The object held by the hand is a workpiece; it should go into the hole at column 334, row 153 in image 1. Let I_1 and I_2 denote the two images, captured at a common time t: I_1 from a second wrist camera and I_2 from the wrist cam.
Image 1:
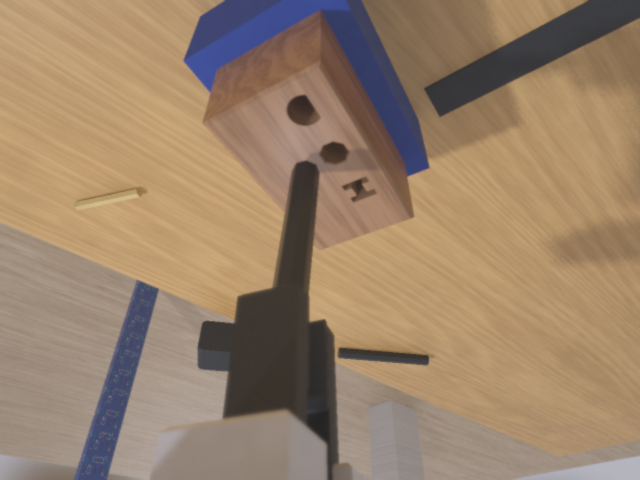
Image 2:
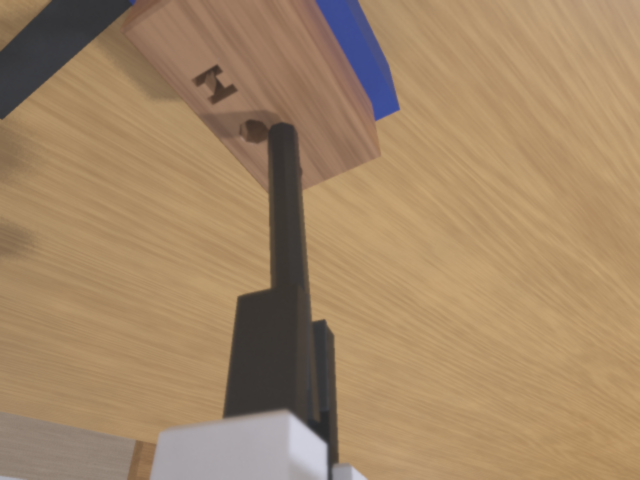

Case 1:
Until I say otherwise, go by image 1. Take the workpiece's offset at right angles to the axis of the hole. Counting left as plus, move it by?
-9.1 mm
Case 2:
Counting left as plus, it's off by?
9.1 mm
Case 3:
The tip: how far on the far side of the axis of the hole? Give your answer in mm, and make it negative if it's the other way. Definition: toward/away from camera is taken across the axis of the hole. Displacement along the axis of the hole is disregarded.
3.2
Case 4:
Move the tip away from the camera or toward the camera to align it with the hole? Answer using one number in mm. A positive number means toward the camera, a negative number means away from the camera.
3.2
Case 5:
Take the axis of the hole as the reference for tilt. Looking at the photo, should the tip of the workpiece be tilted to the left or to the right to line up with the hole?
To the left.
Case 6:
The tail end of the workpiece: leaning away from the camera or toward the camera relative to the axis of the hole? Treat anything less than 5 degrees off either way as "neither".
Toward
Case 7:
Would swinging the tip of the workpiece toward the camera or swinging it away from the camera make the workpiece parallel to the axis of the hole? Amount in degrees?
Toward, 7 degrees
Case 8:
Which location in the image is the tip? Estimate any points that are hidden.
(305, 171)
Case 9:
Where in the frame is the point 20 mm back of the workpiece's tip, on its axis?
(300, 212)
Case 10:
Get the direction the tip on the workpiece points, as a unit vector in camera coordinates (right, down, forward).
[0.05, -0.68, 0.73]
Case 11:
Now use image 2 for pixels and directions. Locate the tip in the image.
(282, 133)
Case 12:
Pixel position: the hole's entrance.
(253, 132)
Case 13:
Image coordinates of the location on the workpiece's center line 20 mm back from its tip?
(285, 185)
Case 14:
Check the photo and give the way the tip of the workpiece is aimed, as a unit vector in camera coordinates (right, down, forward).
[-0.08, -0.82, 0.57]
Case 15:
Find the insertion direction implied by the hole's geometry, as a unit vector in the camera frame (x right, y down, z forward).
[-0.03, -0.75, 0.66]
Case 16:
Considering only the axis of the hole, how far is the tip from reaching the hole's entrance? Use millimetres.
5.0 mm
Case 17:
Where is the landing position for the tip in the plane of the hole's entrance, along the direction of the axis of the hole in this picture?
(283, 123)
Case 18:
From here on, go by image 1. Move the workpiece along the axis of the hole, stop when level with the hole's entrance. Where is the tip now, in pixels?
(306, 161)
